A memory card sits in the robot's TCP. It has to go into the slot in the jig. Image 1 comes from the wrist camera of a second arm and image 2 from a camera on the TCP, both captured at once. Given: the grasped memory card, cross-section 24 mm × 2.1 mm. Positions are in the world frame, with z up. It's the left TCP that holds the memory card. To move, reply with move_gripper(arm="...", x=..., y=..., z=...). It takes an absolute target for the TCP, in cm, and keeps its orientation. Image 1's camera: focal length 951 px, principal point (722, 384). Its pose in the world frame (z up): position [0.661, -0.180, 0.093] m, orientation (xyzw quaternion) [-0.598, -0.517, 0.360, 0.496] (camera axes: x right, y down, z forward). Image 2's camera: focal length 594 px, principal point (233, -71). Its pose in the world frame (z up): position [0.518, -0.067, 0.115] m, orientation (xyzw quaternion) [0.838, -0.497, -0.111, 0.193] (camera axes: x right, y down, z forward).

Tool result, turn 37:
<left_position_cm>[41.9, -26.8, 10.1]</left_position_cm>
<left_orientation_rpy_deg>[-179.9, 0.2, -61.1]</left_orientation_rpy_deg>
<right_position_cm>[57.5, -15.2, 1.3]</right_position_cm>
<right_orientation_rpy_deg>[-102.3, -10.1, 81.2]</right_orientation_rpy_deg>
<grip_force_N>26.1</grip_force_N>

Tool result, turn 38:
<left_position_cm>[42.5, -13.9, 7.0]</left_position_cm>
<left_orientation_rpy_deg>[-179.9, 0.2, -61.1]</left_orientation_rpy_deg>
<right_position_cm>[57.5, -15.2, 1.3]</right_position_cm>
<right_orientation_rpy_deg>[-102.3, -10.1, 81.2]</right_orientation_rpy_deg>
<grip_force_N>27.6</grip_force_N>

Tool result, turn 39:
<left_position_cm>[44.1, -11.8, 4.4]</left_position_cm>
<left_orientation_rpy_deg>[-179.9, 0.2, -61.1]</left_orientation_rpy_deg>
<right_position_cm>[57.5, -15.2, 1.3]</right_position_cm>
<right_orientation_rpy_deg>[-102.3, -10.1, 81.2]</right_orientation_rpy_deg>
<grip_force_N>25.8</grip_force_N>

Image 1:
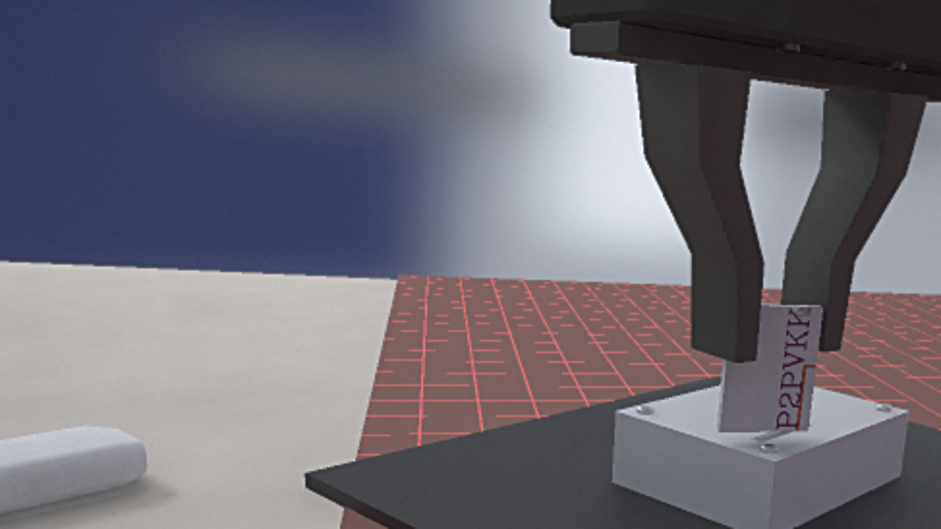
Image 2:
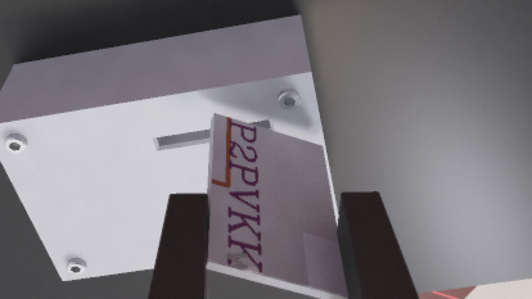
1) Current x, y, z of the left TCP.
[44.1, -11.8, 4.4]

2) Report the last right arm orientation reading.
[-102.3, -10.1, 81.2]
